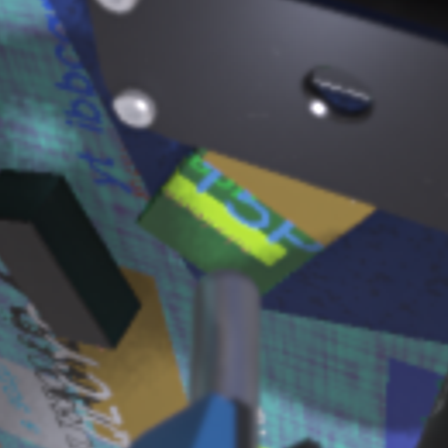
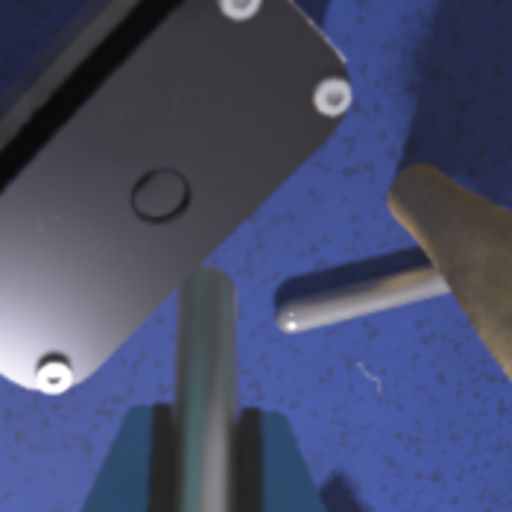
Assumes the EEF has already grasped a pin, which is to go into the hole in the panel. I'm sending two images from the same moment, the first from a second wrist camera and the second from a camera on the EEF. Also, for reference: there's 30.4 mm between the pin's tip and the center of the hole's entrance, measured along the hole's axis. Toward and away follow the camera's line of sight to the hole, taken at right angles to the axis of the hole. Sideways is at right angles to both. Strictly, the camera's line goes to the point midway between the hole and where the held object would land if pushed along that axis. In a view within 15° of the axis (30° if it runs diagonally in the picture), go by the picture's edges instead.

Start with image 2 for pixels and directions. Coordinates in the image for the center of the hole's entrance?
(161, 197)
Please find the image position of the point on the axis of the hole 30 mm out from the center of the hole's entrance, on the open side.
(205, 281)
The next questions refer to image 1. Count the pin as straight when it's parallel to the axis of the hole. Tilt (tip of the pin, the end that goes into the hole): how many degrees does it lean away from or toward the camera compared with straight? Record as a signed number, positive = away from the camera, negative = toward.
14°
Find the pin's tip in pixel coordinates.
(227, 276)
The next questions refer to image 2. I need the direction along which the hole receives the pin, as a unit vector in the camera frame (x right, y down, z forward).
[-0.21, -0.47, 0.86]
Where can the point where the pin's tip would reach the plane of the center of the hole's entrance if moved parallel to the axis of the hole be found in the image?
(161, 188)
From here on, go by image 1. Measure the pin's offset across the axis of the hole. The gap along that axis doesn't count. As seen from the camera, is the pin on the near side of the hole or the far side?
far
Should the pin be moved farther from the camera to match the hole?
No
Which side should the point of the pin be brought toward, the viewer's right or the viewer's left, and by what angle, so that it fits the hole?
The viewer's right, 21°
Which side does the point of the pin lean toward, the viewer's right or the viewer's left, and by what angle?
The viewer's left, 21°
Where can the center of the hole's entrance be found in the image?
(337, 95)
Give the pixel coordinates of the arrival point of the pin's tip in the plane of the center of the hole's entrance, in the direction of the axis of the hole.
(329, 98)
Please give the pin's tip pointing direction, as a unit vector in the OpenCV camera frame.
[0.03, -0.77, 0.64]
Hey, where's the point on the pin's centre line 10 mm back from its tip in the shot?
(225, 347)
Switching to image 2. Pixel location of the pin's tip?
(207, 272)
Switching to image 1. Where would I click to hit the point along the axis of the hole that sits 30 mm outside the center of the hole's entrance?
(237, 271)
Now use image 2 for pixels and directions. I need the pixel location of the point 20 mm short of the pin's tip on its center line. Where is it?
(205, 400)
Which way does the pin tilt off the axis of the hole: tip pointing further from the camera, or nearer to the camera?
Nearer
